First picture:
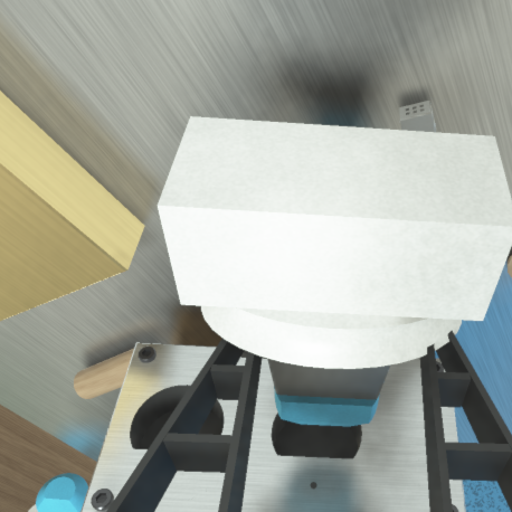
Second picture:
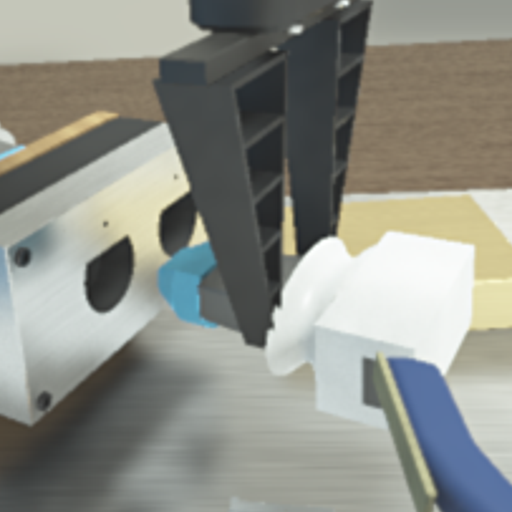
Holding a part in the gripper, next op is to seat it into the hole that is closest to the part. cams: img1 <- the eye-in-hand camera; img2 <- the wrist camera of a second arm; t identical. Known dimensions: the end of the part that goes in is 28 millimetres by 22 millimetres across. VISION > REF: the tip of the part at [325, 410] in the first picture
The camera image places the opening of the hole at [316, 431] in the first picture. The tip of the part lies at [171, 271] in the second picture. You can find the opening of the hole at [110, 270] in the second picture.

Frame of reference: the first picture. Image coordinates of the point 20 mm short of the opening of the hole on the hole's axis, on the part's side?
[318, 400]

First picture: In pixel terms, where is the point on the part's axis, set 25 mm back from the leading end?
[329, 361]

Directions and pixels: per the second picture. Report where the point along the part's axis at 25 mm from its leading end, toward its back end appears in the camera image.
[241, 287]

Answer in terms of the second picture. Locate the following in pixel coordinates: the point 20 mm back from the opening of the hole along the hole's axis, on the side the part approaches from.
[160, 282]

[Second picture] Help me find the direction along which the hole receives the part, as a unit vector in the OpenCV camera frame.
[-0.85, -0.11, 0.51]

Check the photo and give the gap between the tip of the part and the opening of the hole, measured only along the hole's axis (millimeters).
26.2

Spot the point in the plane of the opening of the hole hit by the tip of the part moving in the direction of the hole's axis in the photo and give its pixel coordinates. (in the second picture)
[104, 256]

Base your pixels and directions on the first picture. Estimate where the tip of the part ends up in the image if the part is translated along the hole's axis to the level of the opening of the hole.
[323, 451]

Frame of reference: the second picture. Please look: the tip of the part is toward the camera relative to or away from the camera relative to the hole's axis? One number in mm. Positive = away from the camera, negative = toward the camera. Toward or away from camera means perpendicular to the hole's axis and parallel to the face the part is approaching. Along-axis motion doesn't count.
-5.4

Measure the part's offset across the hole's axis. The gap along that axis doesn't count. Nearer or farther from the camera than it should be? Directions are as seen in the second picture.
nearer

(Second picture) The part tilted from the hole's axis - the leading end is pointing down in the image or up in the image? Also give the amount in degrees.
0.0°

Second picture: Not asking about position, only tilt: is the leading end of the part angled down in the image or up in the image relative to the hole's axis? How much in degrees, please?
0.0°

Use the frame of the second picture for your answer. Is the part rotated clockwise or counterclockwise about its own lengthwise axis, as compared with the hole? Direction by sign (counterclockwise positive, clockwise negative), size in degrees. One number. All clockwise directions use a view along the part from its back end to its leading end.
0.0

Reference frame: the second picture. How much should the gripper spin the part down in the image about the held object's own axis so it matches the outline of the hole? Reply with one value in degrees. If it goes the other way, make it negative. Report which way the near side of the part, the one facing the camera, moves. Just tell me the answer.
0.0

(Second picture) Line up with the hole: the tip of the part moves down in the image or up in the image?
Down

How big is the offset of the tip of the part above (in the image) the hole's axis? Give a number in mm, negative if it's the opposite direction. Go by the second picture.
+4.1

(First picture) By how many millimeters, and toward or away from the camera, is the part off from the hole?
6.4 mm toward the camera.

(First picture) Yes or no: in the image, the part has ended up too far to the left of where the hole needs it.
No

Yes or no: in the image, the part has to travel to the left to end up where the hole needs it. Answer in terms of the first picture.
Yes
